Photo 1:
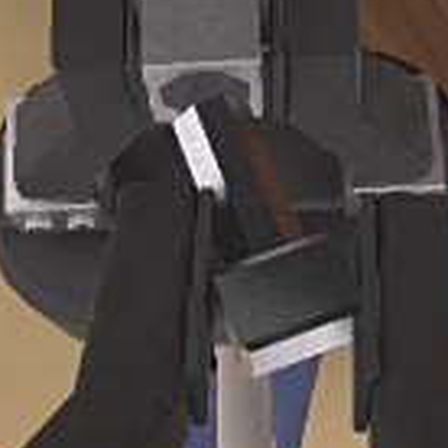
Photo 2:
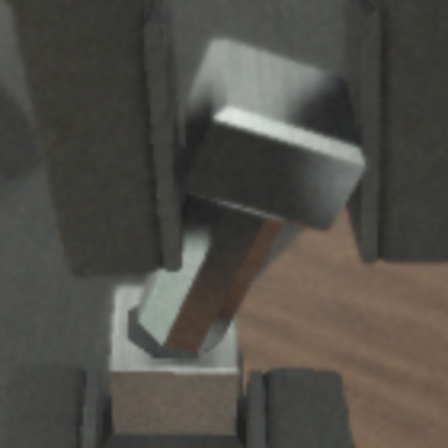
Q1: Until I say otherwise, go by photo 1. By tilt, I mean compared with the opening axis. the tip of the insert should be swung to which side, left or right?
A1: right
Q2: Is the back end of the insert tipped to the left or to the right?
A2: right
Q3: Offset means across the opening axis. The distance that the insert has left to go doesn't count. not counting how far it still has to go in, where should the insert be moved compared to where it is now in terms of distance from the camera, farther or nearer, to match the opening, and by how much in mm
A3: nearer, 2 mm
